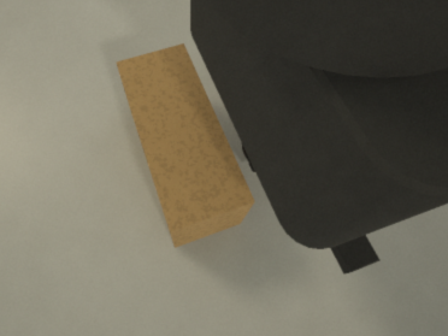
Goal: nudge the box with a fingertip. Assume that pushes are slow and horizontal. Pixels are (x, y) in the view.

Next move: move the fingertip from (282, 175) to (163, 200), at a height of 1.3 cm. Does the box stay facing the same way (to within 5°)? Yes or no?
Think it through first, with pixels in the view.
In the view, it goes mostly left.
The center of mass is at (179, 144). Projected to the push's height, it's at (179, 151).
The push's line passes below the center of mass.
Pushing left, below the center of mass, turns it clockwise.
Answer: No
